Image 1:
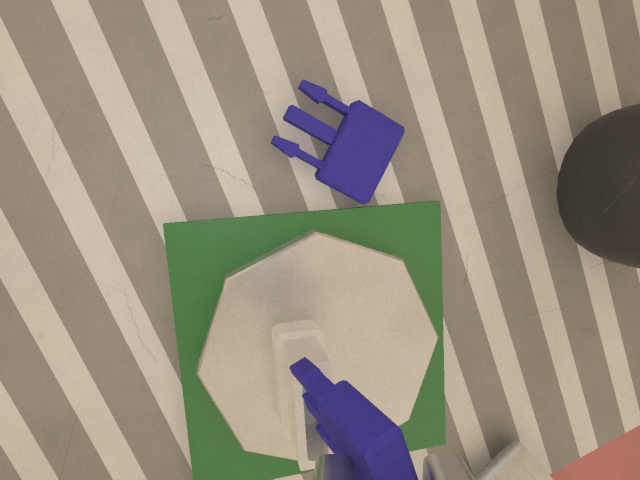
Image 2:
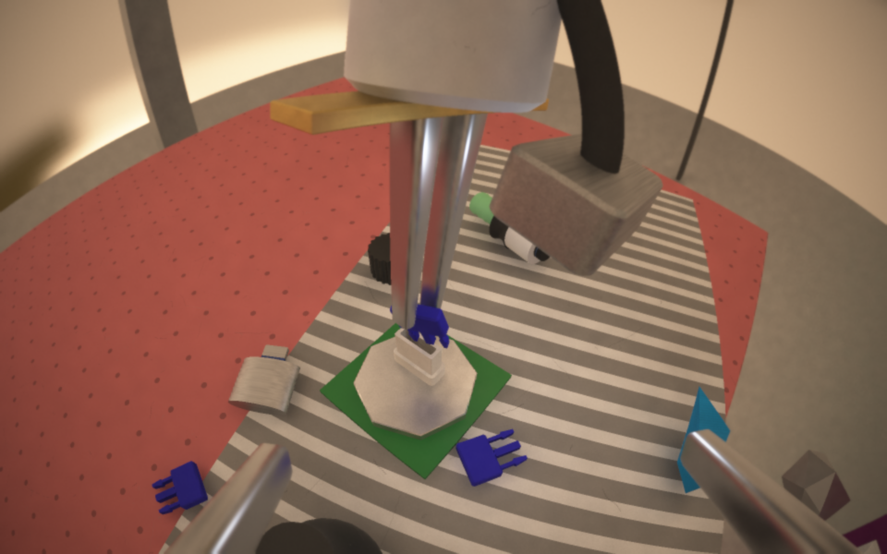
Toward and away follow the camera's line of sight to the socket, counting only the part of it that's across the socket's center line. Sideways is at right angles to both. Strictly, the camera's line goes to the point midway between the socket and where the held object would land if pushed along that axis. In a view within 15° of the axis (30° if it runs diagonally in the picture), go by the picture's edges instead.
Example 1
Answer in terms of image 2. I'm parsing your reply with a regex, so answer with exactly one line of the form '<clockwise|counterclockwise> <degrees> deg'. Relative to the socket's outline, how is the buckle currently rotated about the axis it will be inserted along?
counterclockwise 18 deg
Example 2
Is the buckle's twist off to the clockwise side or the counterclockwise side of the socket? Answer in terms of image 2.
counterclockwise
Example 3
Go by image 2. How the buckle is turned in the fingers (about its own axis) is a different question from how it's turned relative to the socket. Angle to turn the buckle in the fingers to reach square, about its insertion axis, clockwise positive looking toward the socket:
+21°
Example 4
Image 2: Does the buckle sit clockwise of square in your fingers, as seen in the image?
No
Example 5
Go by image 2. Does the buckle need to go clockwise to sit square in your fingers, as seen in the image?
Yes
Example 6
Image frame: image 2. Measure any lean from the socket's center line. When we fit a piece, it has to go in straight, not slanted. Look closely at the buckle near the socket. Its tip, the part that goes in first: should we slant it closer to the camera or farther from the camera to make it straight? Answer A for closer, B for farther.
A
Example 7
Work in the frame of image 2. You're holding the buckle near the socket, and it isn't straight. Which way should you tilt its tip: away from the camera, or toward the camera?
toward
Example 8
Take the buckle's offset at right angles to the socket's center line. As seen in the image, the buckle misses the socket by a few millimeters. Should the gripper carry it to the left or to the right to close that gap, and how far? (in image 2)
To the left, 7.5 mm
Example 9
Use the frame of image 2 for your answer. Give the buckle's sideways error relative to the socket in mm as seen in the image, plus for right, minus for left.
+7.5 mm
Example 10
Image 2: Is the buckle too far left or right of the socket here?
right
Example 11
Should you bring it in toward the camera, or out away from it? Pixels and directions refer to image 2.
Out away from it
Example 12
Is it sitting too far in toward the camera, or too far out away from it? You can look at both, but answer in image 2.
Too far in toward the camera
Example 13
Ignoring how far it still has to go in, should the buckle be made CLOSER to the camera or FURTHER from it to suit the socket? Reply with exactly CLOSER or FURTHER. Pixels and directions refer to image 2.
FURTHER
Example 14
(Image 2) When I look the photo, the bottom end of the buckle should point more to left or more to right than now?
left
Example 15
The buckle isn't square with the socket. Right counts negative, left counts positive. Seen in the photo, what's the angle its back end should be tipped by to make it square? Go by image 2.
-13°
